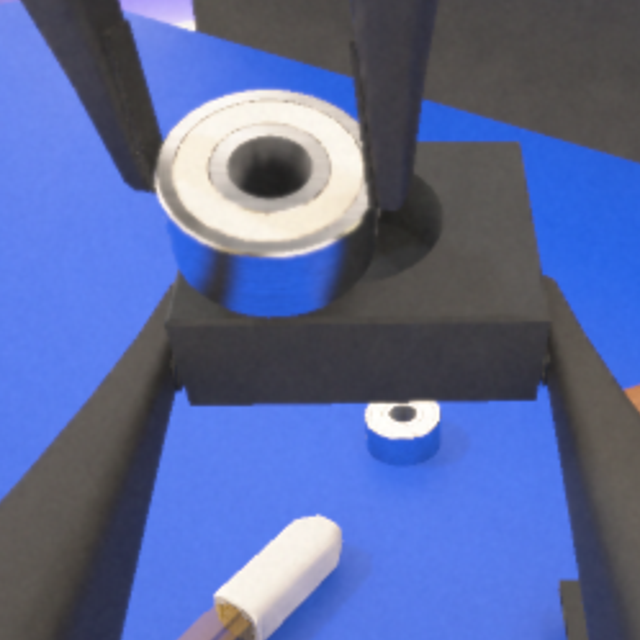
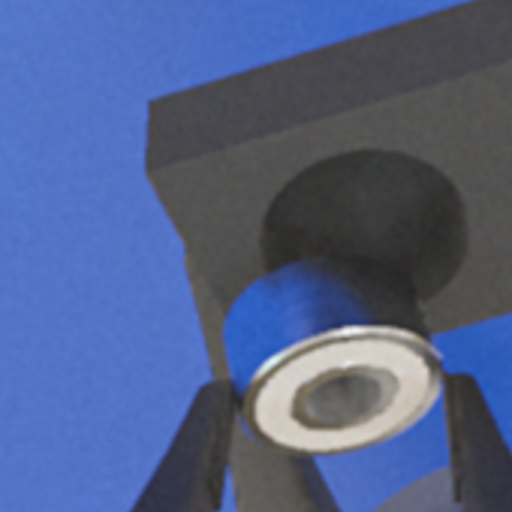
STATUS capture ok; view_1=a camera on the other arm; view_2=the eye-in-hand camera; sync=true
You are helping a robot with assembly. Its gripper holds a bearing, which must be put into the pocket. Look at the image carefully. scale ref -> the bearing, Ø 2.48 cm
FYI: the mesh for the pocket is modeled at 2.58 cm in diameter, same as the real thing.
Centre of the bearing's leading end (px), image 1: (275, 231)
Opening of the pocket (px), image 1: (347, 216)
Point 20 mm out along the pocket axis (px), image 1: (337, 82)
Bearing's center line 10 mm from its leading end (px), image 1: (270, 176)
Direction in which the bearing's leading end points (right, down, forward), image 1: [-0.11, 0.53, 0.84]
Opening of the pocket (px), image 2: (366, 242)
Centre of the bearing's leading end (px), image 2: (323, 325)
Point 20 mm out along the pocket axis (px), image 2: (388, 355)
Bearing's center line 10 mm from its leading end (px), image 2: (341, 388)
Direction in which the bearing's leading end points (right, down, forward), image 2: [-0.27, -0.80, 0.53]
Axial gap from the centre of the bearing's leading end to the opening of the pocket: 3.9 mm
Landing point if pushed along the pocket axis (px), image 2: (320, 304)
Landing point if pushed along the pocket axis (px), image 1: (279, 255)
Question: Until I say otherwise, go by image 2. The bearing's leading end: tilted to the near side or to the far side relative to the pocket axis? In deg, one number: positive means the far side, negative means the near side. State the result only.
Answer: -9
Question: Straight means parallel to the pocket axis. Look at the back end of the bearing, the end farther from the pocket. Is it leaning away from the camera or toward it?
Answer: Away
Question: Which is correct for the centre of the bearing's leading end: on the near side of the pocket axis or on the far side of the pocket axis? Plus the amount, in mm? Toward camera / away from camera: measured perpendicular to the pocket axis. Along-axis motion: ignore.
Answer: 8.7 mm to the far side
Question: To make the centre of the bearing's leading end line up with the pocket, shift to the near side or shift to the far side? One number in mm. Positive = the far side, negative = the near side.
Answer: -8.7
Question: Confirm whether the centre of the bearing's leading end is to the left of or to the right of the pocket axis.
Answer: Left
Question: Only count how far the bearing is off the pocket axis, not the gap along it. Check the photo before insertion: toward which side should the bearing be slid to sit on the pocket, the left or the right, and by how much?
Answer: The right, 6.9 mm
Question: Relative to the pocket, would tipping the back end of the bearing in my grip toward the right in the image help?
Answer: No
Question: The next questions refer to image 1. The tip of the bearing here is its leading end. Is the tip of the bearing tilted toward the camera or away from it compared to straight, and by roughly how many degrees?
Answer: Away from the camera, 10°
